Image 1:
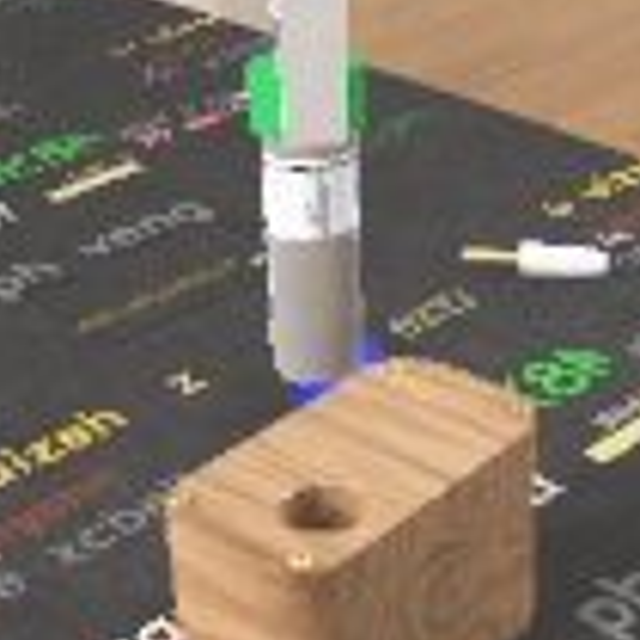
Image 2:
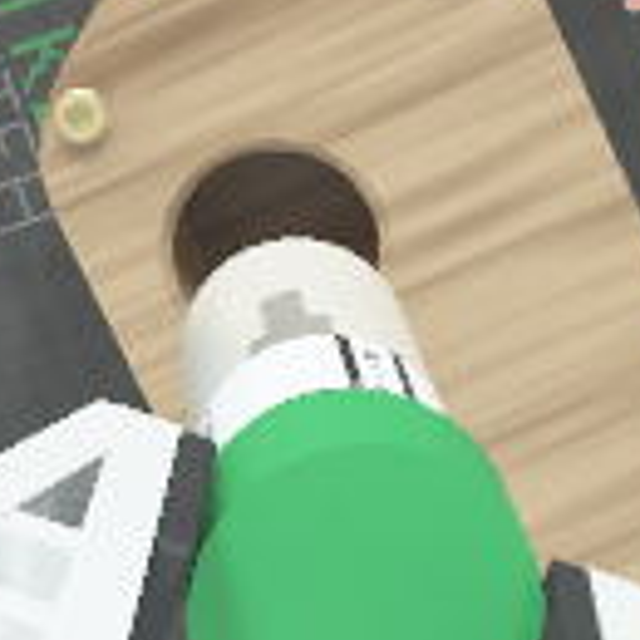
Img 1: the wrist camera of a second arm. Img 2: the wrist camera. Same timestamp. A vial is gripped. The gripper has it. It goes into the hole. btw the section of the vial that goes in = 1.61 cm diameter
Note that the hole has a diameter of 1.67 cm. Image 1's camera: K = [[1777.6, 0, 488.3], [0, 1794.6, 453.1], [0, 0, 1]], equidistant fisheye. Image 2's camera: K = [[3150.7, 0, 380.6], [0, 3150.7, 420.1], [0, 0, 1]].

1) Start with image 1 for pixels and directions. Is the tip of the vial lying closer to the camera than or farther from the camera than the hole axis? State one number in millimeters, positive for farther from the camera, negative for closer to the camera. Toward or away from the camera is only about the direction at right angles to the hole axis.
1.7

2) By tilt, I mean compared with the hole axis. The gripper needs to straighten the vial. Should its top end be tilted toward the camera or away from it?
toward
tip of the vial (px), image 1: x=319, y=367
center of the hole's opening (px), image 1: x=325, y=504
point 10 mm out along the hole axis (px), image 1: x=323, y=459
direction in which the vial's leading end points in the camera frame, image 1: [0.01, 0.89, 0.46]
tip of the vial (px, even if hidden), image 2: x=294, y=346
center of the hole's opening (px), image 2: x=276, y=254
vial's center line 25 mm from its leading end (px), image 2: x=321, y=448
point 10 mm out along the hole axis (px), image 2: x=274, y=281
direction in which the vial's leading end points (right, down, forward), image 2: [-0.10, -0.28, 0.95]
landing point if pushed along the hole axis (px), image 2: x=296, y=263
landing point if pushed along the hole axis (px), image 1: x=326, y=499
